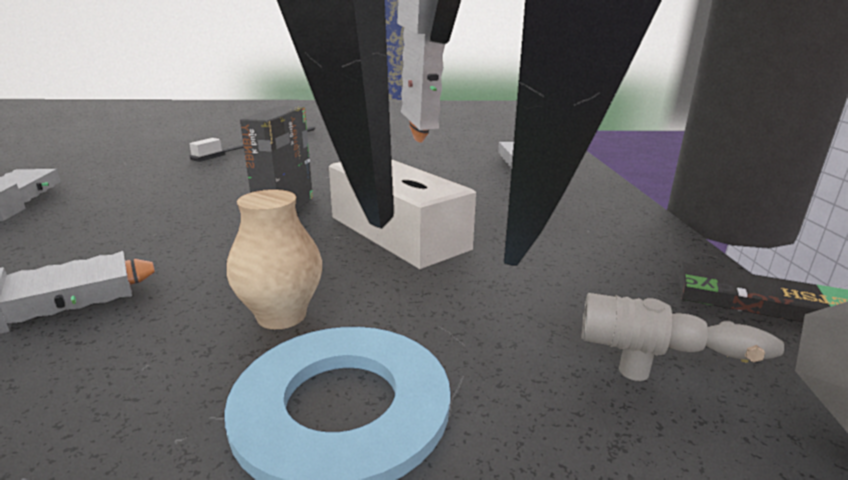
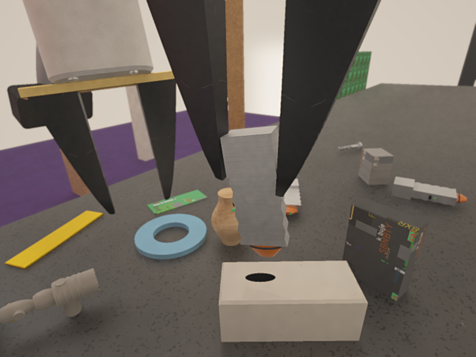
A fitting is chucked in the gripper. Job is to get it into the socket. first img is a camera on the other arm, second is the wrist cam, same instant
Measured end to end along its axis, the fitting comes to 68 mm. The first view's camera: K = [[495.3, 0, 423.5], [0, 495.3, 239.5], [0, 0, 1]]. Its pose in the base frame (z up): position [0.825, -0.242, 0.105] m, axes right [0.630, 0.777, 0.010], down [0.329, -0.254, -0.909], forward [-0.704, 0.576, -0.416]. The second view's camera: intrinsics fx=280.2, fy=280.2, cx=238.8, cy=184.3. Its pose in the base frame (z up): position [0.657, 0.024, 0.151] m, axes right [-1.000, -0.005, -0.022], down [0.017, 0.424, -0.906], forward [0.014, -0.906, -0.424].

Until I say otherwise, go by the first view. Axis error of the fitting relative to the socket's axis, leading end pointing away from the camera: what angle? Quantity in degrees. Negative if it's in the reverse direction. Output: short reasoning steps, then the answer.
If it were straight, the fitting would be seen about 77° from end-on
It's seen about 69° from end-on
Its tail end leans 77 - 69 = 8° nearer to the camera, so its leading end points further from the camera
=> 8
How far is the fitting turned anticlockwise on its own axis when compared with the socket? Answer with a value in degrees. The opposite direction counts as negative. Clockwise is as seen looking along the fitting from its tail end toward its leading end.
-17
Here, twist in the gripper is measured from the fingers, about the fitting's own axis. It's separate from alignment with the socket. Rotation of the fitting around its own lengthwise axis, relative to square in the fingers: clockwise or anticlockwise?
Anticlockwise
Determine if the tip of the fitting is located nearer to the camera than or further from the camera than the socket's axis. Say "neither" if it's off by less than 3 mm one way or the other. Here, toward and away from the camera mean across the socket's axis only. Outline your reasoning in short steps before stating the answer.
The first view: leading end at (418, 139), socket at (414, 184)
The second view: leading end at (267, 255), socket at (260, 277)
Let g be the gap along the axis, d the offset away from the first view's camera, and s the offset to the right in the first view
s ≈ 1.8 mm
In the first view it looks 20.8 mm out along the axis: 0.95 g + 0.31 d = 20.8
In the second view it looks 3.5 mm across the axis (right is positive): 0.83 d - 0.56 s = 3.5
Solving: g = 20.1 mm, d = 5.4 mm
=> Further
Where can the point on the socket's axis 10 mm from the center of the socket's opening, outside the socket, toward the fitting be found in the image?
(414, 163)
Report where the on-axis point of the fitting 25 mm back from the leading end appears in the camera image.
(421, 86)
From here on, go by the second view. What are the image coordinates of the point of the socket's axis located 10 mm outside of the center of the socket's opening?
(260, 264)
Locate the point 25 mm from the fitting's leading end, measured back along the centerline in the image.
(261, 215)
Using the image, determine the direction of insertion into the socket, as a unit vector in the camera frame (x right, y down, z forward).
[0.02, 0.91, 0.42]
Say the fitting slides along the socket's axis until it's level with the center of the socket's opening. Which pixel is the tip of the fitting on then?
(266, 283)
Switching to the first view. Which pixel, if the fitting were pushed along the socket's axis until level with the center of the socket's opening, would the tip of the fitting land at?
(418, 180)
